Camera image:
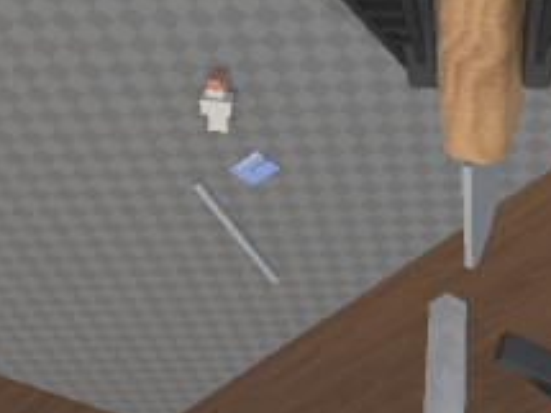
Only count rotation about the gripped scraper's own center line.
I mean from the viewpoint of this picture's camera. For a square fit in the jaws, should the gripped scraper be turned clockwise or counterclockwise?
Counterclockwise
